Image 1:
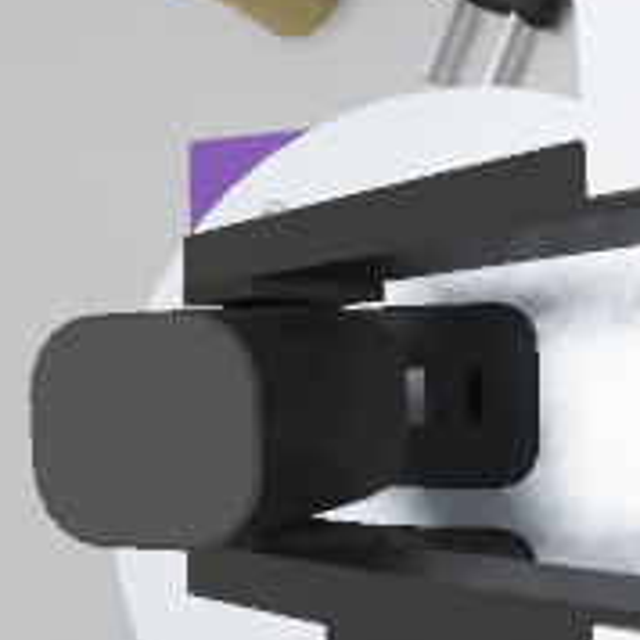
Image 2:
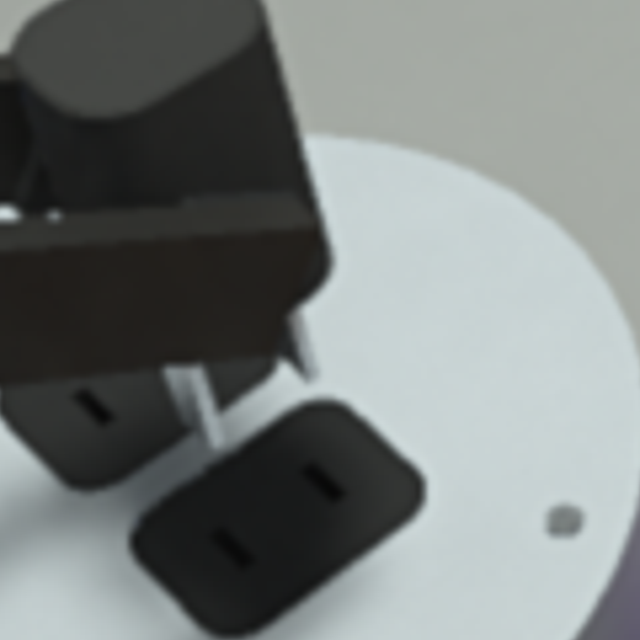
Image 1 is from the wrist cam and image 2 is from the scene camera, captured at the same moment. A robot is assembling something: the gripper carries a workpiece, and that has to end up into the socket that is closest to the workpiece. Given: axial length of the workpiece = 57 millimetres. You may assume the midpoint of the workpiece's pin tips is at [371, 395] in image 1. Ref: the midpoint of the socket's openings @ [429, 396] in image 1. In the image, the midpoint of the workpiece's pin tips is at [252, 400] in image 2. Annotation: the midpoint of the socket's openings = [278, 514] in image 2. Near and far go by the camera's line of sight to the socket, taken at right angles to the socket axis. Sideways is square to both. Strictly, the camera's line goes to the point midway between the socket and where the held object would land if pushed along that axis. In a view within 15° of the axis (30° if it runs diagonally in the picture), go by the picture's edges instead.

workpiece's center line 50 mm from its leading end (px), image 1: [174, 426]
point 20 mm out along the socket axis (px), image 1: [380, 395]
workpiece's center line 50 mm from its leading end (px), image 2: [151, 74]
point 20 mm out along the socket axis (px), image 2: [244, 407]
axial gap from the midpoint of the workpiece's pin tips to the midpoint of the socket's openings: 20 mm
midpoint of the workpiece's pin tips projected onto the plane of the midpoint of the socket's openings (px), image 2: [286, 509]
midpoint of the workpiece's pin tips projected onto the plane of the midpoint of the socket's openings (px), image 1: [422, 396]
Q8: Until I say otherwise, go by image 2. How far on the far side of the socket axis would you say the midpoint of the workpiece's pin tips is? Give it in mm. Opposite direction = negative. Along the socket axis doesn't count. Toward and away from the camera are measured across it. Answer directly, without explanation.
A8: 0
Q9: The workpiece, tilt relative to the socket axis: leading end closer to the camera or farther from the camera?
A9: closer
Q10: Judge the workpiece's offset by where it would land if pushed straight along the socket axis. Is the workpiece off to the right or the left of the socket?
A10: It's off to the right.
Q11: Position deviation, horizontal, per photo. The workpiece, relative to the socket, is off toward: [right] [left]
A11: Right
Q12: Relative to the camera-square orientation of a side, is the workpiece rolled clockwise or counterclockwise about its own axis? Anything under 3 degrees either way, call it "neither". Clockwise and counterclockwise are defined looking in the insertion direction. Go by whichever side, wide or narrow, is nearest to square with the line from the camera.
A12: counterclockwise
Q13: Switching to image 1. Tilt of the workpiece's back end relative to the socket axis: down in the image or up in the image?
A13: down
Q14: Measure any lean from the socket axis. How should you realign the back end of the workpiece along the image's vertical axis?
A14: Tilt it up
